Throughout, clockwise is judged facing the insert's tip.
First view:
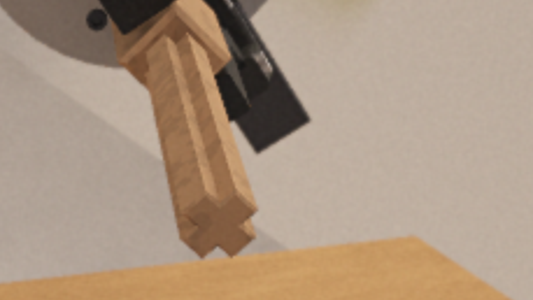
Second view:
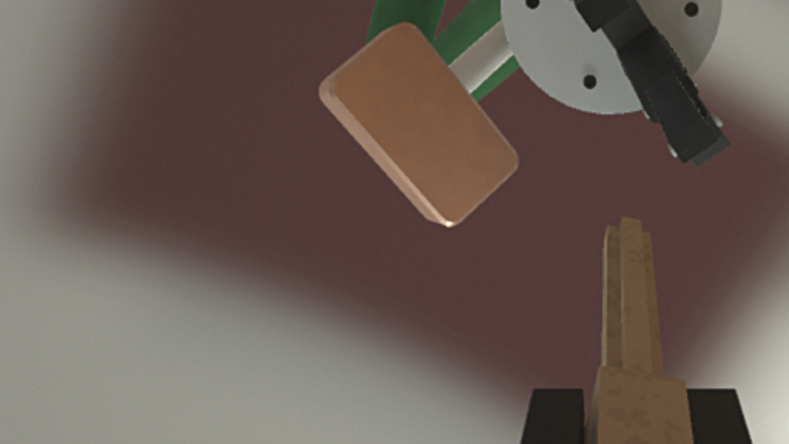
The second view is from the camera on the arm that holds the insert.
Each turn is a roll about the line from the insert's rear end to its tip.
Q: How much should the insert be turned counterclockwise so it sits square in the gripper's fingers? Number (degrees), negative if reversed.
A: -12
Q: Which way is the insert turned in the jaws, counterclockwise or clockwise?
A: counterclockwise
